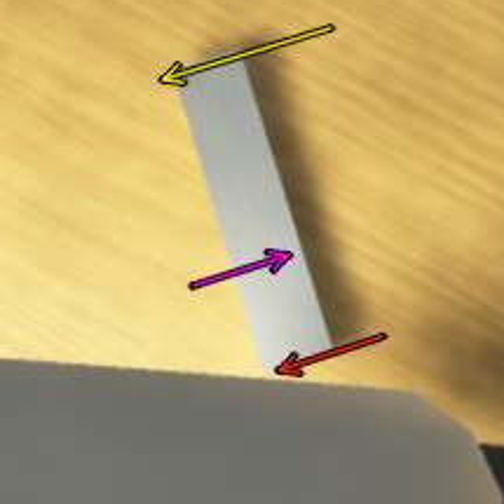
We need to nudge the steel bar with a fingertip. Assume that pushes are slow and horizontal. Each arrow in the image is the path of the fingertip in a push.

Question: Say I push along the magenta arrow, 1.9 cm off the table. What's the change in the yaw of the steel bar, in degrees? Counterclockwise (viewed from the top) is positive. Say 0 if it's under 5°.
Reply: 27

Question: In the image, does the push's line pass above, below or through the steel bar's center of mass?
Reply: Below it

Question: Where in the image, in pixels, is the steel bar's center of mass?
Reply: (253, 212)

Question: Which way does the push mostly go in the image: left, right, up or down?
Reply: right

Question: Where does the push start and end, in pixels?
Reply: From (192, 286) to (288, 255)
